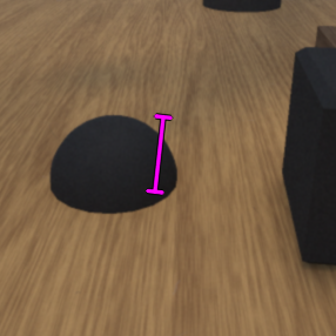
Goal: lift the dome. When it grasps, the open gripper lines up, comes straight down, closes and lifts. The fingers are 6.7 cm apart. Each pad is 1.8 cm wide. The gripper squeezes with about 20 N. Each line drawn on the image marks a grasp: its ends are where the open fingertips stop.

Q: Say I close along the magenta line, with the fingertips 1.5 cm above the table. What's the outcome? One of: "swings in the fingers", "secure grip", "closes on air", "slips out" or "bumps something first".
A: slips out
